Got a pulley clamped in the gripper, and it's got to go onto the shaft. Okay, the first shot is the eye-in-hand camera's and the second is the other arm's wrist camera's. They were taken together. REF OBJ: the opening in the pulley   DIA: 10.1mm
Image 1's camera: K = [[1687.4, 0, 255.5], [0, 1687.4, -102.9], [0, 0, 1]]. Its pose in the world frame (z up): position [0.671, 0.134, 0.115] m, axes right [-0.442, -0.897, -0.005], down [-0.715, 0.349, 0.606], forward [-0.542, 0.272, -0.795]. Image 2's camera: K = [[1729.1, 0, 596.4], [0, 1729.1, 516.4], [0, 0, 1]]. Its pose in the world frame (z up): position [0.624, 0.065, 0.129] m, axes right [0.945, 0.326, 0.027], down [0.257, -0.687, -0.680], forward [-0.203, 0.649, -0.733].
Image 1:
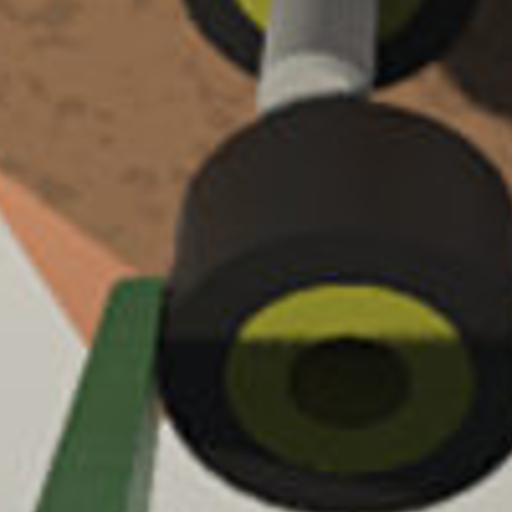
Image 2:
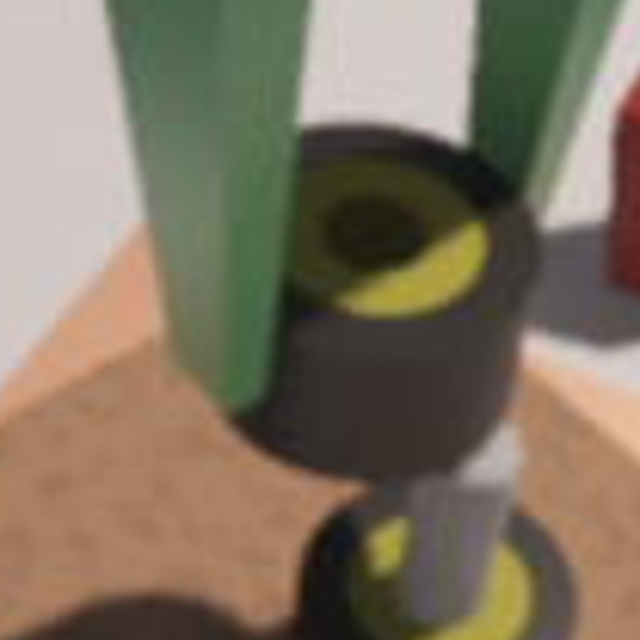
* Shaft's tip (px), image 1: (313, 107)
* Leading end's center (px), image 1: (348, 237)
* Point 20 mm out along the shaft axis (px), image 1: (297, 257)
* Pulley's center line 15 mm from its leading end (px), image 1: (348, 355)
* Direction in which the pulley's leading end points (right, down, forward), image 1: [0.05, -0.46, 0.89]
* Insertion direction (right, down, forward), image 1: [0.09, -0.46, 0.88]
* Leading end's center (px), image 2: (361, 367)
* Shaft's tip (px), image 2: (474, 441)
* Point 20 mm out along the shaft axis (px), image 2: (509, 294)
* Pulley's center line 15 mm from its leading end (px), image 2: (372, 257)
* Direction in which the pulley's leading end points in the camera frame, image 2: [-0.18, 0.60, 0.78]
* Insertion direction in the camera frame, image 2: [-0.21, 0.62, 0.76]
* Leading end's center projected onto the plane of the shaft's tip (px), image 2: (360, 372)
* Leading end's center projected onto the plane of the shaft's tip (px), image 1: (348, 231)
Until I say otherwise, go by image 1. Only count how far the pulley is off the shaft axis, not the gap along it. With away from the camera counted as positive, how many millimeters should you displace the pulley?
-13 mm
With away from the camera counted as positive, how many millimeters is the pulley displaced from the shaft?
13 mm
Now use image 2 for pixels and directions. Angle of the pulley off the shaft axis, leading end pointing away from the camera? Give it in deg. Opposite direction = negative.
+1.9
